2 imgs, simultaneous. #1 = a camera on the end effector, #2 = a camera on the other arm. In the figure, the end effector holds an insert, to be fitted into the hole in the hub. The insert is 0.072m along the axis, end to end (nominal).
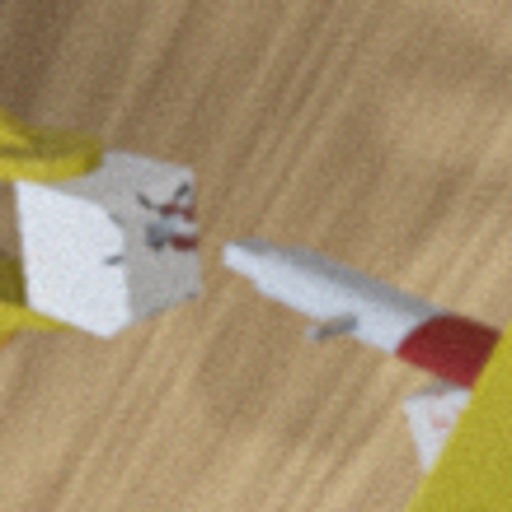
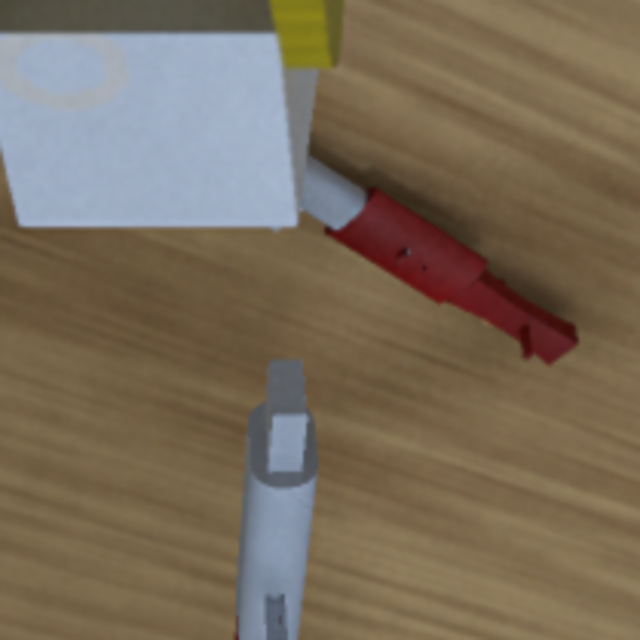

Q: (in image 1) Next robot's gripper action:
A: Swing the insert's tail end 7° toward the top of the picture and 3° nearer to the camera, pivoting on its leading end. Turn it 9° anticlockwise, as seen from its tail end. Shift the insert 5 mm further from the camera. Then push it straight in.
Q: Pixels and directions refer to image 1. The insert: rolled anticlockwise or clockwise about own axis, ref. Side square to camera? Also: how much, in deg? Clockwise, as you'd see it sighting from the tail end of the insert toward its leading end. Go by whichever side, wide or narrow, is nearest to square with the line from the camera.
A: Unclear from this view: probably between 13° anticlockwise and 49° anticlockwise. A closer look or another angle would help.
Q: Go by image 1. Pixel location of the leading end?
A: (241, 249)
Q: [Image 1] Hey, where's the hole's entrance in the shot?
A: (163, 229)
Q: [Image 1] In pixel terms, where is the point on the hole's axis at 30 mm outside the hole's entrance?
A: (366, 288)
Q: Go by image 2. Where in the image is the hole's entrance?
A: (232, 155)
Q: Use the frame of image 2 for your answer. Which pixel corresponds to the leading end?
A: (288, 386)
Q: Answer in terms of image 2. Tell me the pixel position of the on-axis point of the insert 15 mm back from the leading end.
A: (274, 525)
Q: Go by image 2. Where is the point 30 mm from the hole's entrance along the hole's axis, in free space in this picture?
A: (272, 463)
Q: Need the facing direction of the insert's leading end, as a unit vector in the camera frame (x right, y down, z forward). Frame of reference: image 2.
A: [0.14, -0.78, -0.61]
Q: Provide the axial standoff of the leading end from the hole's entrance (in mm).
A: 17
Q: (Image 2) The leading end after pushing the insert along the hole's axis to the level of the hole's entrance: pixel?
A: (266, 202)
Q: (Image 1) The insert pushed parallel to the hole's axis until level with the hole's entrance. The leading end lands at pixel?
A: (133, 218)
